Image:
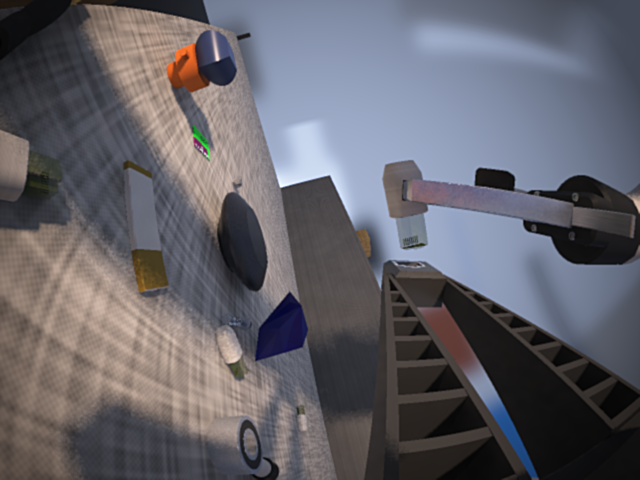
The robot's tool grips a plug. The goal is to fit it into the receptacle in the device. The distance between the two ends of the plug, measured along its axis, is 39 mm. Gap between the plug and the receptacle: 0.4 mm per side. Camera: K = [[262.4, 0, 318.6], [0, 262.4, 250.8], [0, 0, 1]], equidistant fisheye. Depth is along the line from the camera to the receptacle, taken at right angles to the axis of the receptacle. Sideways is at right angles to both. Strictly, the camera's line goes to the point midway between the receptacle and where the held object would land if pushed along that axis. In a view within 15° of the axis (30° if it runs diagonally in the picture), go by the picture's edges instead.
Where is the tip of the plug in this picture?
(414, 246)
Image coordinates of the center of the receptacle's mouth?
(408, 263)
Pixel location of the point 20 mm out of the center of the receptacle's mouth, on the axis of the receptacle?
(412, 221)
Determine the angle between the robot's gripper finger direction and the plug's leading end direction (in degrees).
104.9°
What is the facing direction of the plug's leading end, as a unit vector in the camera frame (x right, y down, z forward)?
[0.22, 0.96, 0.20]
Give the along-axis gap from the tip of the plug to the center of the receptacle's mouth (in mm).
9 mm
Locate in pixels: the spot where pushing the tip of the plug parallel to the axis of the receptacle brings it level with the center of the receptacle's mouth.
(412, 265)
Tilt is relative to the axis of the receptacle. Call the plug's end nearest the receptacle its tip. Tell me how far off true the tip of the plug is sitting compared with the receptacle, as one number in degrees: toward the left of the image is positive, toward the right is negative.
-13.7°
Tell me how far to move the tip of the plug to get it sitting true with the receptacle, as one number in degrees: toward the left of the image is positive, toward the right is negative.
13.7°
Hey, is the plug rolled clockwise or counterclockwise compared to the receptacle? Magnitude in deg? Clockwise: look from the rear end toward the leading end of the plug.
counterclockwise, 5.5°
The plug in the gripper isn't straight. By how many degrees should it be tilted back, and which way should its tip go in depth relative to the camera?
5.9°, tip toward the camera
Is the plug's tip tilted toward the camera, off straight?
No.
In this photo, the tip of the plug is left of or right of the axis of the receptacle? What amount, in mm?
right, 2 mm
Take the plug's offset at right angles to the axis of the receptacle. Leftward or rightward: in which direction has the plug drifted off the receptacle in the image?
Rightward
